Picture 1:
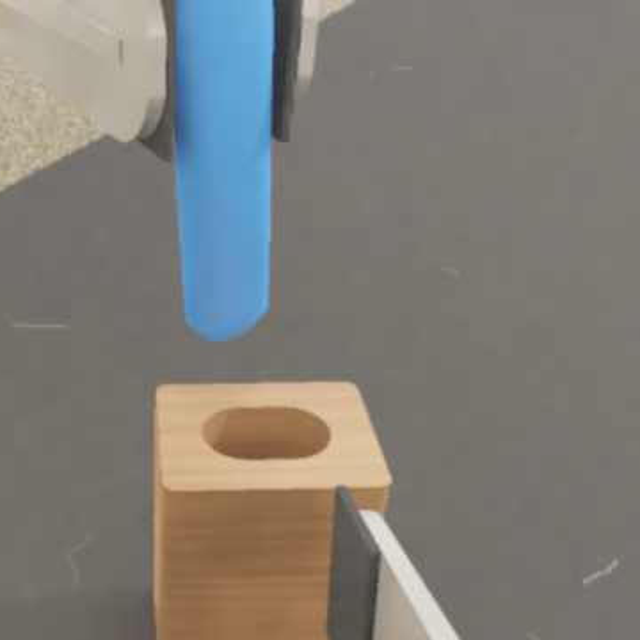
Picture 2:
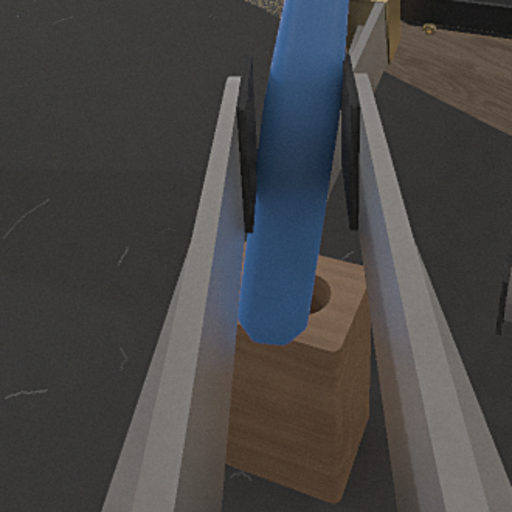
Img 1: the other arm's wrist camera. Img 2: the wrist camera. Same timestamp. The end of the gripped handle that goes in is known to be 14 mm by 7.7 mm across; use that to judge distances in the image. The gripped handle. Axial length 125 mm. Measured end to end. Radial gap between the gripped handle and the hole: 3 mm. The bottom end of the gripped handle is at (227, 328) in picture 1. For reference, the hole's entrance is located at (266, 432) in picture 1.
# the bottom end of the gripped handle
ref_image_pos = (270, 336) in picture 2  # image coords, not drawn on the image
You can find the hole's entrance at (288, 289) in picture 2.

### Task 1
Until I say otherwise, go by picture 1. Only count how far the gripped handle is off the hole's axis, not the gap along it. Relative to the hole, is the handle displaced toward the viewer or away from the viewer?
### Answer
Away from the viewer
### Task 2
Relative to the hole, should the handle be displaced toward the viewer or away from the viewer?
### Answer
Toward the viewer
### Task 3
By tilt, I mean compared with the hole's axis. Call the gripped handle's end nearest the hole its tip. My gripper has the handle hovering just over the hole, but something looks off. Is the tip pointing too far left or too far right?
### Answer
Too far right.
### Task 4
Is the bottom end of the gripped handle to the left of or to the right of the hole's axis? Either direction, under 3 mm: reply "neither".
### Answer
left
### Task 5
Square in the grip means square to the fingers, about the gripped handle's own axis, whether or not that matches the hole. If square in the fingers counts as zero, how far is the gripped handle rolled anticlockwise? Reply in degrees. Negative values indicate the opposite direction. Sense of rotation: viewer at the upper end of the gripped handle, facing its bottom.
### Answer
1
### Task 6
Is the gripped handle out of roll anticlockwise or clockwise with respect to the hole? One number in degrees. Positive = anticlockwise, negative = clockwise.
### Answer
22
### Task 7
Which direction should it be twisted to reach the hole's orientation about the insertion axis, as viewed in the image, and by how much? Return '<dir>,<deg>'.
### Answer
clockwise,22
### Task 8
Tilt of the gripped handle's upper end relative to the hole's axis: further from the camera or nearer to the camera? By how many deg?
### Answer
11° nearer
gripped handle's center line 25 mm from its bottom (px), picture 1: (223, 197)
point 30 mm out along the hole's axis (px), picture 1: (285, 252)
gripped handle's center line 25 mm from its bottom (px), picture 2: (285, 225)
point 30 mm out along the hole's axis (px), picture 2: (284, 179)
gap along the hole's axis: 6.7 mm
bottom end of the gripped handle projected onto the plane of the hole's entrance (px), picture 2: (271, 361)
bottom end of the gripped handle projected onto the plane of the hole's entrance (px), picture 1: (224, 362)
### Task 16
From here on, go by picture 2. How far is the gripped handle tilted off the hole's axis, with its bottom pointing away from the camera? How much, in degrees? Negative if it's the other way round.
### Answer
-7
